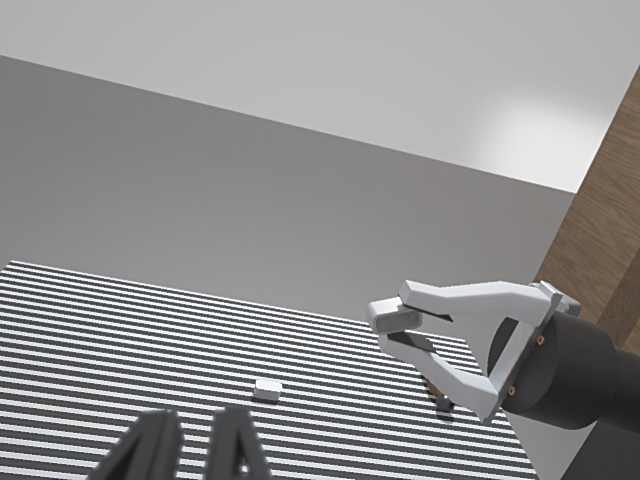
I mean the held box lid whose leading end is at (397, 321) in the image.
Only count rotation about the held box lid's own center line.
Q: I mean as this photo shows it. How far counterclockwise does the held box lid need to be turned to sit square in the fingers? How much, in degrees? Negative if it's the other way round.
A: -27
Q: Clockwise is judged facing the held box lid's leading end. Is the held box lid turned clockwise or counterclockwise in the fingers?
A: Counterclockwise
